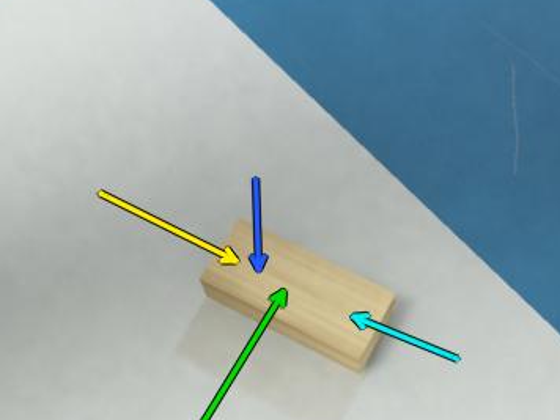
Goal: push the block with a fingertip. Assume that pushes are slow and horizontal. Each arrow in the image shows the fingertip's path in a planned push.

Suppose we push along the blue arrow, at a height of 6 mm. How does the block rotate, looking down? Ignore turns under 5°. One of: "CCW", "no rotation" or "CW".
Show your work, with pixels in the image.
The push goes from [255, 179] to [258, 269].
In the image, it goes mostly down.
The center of mass is at [298, 294].
The push's line passes left of the center of mass.
Pushing down, left of the center of mass, turns it counterclockwise.
Answer: CCW
